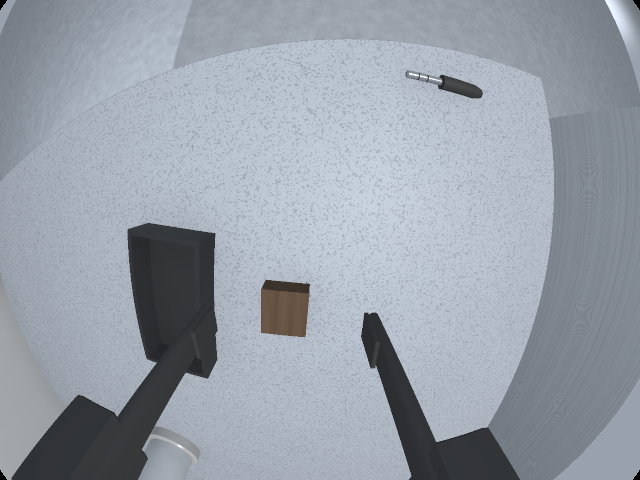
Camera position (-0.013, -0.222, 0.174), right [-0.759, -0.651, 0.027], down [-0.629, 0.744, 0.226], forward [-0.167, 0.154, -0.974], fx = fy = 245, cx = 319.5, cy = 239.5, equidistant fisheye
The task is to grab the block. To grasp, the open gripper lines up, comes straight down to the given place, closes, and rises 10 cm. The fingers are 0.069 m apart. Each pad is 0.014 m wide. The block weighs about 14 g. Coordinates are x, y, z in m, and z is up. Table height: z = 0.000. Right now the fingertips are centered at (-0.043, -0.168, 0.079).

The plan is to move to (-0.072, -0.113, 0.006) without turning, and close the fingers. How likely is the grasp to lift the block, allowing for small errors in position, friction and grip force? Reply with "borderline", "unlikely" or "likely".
unlikely
